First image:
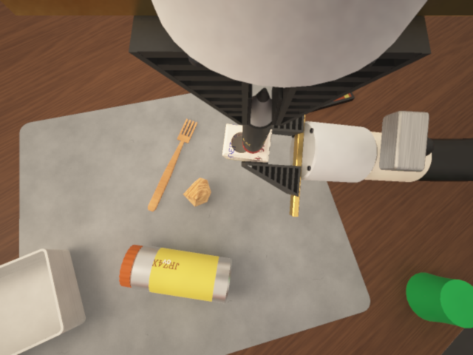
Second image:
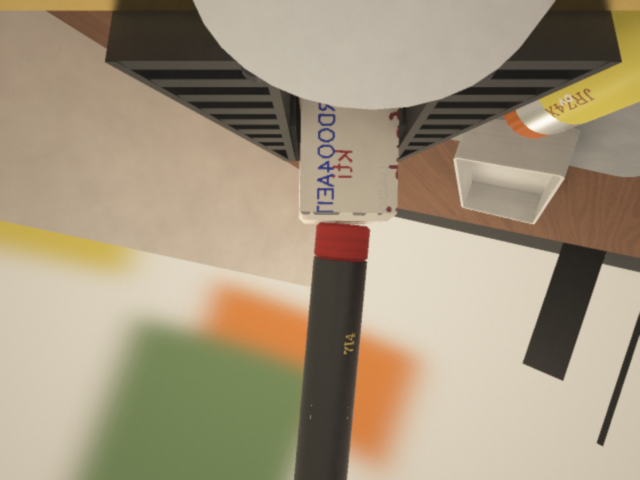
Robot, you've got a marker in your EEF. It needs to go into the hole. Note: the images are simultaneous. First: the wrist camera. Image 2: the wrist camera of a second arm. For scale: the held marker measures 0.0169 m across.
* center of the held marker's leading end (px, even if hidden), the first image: [252, 143]
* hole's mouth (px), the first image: [241, 142]
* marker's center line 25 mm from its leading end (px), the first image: [254, 137]
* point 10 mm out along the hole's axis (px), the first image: [241, 141]
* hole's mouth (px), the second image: [340, 223]
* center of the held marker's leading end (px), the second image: [343, 224]
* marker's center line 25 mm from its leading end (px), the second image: [336, 303]
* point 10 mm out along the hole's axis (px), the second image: [339, 252]
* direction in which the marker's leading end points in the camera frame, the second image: [0.09, -1.00, -0.03]
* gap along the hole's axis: 0.6 mm
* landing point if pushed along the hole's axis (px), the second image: [343, 222]
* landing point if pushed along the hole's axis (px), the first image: [252, 143]

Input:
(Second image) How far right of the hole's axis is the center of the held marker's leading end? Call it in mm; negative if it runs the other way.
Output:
1.0

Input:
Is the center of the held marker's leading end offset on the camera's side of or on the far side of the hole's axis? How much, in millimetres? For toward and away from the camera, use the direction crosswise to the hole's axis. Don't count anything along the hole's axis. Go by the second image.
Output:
9.4 mm to the camera's side

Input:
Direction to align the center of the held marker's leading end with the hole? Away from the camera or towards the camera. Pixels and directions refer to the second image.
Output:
away

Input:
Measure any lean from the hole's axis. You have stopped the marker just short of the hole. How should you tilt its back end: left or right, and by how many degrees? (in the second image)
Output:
Right, 4°

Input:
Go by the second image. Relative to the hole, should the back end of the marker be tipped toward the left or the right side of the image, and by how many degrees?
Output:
Toward the right side, 4 degrees

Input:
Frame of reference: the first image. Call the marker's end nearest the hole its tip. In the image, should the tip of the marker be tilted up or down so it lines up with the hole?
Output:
up

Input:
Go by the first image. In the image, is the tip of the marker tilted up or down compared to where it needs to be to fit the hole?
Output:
down
